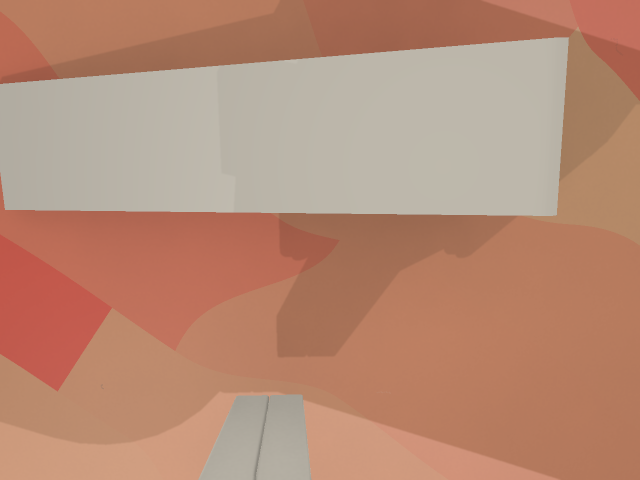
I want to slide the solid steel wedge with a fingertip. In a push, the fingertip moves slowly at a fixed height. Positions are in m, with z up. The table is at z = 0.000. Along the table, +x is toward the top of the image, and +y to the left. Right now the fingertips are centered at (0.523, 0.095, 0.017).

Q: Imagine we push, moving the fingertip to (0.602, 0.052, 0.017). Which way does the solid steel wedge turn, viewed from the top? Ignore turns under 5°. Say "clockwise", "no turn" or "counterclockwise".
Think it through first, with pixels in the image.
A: The push goes from (269, 418) to (473, 57).
In the image, it goes mostly up.
The center of mass is at (312, 141).
The push's line passes right of the center of mass.
Pushing up, right of the center of mass, turns it counterclockwise.
Answer: counterclockwise
